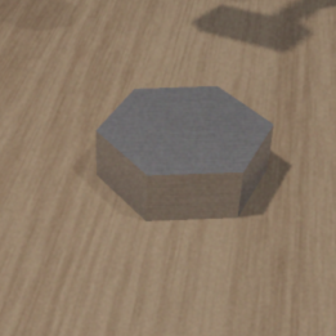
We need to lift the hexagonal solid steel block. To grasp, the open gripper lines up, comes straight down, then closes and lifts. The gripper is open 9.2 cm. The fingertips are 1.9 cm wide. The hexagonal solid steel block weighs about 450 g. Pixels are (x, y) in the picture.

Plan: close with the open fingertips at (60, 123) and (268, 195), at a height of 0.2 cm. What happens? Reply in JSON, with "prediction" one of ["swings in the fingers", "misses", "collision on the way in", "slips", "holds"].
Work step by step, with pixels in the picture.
Way in: clear.
The fingers overlap it by 1.8 cm from their tips.
Width at the pads: 5.7 cm
Once gripped, the pads press on it head-on.
Weight: about 450 g
Center of mass: (183, 150), 0.1 cm horizontally from the middle of where it's gripped
The pads can hold that.
Answer: {"prediction": "holds"}
